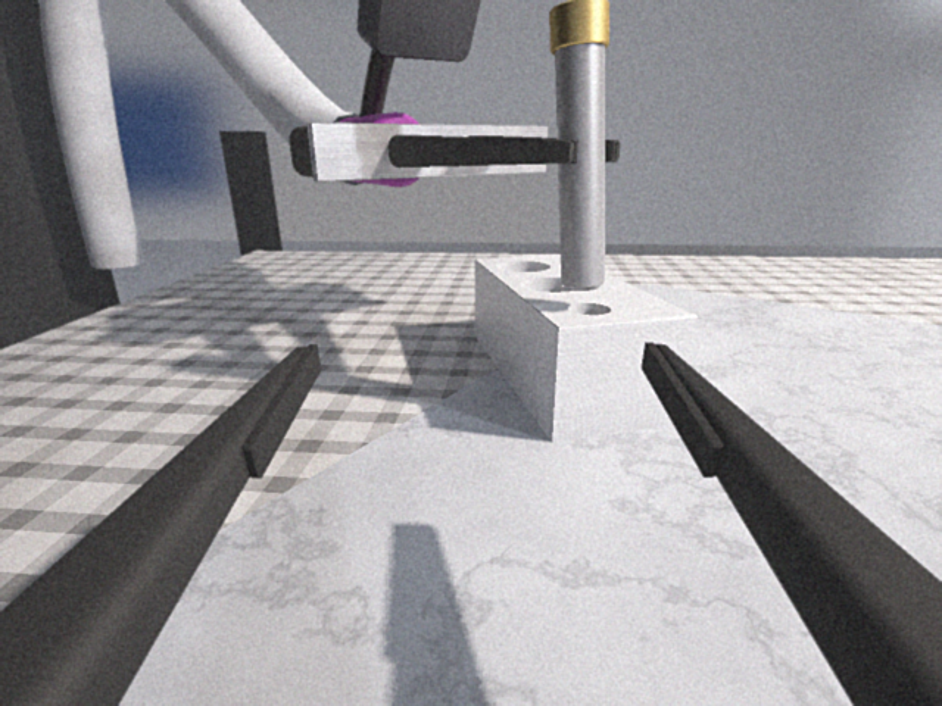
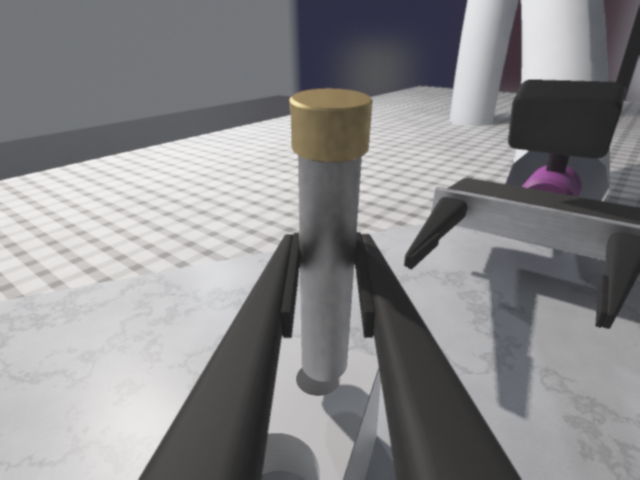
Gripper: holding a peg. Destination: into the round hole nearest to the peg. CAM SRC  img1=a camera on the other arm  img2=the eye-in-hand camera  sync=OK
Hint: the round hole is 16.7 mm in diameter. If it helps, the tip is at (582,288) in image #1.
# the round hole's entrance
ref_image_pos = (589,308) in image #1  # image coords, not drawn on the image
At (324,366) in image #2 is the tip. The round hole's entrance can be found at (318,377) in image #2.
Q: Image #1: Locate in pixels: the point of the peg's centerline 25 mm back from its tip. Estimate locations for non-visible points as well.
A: (581,220)
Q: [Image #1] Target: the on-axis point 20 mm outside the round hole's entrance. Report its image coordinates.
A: (593,257)
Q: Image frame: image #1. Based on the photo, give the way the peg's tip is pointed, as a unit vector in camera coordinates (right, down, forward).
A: [0.08, 0.95, 0.31]
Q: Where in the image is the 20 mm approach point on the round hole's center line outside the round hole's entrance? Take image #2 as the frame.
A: (317,335)
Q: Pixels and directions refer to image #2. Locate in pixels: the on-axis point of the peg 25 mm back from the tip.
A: (325,314)
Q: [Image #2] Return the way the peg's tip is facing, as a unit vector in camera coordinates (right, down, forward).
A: [-0.01, 0.84, 0.54]
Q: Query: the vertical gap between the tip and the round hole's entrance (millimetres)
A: 8.1
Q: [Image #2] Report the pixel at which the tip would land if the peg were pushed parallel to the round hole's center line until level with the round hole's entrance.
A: (324,382)
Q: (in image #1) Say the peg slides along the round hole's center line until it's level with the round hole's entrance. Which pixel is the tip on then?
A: (581,308)
